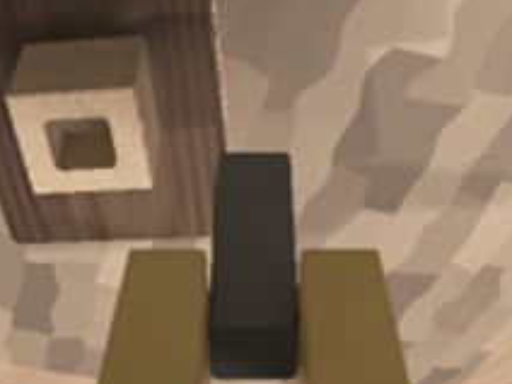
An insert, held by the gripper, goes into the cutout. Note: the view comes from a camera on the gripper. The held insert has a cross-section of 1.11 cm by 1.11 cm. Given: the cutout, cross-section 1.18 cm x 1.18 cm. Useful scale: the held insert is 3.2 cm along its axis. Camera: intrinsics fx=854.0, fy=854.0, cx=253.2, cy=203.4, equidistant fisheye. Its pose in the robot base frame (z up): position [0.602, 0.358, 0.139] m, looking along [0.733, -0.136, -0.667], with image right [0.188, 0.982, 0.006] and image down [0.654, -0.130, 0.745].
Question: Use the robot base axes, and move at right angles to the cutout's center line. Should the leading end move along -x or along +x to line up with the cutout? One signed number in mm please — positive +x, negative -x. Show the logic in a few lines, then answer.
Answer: Move right ≈ -28.4 mm, along [0.35, 0.94, 0.02]
Move to the far side ≈ 12.8 mm, along [0.94, -0.35, 0.08]
x: -28.4 × 0.35 + 12.8 × 0.94 = 2.1 mm
Final answer: 2.1

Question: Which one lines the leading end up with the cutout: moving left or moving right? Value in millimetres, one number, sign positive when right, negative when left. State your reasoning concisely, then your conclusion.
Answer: Leading end at x=253, y=180, cutout at x=81, y=144
Gap along the axis ≈ 18.3 mm
Pushed straight in, it lands at x=253, y=106
Its miss has a component of 166.7 px right
Scale that way ≈ 5.87 px/mm
Offset = 166.7 / 5.87 = 28.4 mm
Final answer: -28.4

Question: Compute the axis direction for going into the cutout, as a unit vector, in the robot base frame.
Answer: [0.08, -0.01, -1.00]

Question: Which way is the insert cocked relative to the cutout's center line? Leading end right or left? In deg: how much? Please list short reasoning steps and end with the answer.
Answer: Leading end at x=253, y=180
30 mm back along its center line: x=253, y=340
If it were straight, that would be at x=253, y=340
The difference has a component of 0.0 px right
At about 7.88 px/mm, that's 0.0 / 7.88 = 0.0 mm
Its rear end leans asin(0.0 / 30) = 0° that way
Final answer: 0 deg

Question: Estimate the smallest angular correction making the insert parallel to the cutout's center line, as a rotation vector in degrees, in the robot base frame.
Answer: [0, 0, 0]

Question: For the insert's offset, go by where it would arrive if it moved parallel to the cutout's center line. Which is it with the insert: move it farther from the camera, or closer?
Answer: Move it farther from the camera, 12.8 mm.

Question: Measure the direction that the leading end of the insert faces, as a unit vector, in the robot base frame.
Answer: [0.08, -0.01, -1.00]

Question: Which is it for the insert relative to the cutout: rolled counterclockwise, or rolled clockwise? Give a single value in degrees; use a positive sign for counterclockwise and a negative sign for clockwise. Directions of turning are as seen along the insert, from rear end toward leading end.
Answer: -3
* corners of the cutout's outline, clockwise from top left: x=41, y=120, x=108, y=115, x=119, y=168, x=55, y=171
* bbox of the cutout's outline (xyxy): [41, 115, 119, 171]
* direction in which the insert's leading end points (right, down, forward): [0.00, -0.69, 0.72]
